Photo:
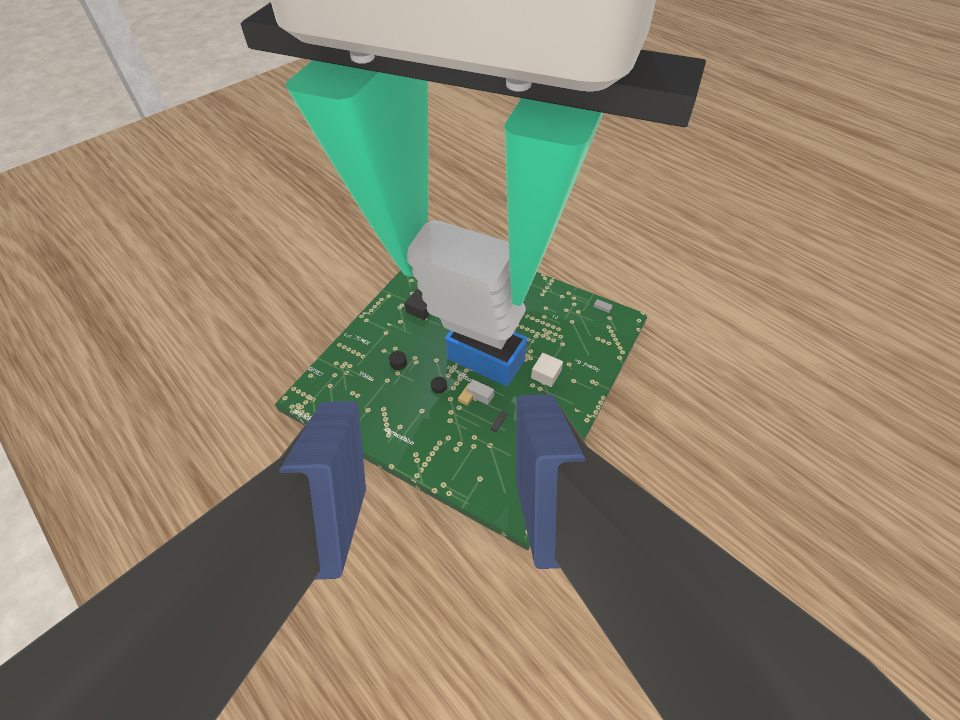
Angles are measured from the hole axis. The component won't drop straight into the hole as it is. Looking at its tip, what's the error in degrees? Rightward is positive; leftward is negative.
+7.9°
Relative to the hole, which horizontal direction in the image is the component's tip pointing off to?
Right
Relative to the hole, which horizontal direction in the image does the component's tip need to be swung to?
Left
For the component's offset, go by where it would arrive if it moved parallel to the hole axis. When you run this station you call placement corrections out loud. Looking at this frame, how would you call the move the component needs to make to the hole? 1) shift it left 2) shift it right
2
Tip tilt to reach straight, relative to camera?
8.0° toward the camera.
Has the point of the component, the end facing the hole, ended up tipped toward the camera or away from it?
Away from it
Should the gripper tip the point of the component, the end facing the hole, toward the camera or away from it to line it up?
Toward the camera
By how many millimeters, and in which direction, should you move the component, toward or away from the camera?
3.9 mm away from the camera
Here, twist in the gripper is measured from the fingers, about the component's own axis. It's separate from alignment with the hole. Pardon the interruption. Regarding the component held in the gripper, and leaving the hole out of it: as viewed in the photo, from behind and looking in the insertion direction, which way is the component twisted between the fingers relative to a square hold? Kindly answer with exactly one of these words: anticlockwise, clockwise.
clockwise
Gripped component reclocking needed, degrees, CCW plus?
+7.3°
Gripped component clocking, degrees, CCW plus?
-7.3°
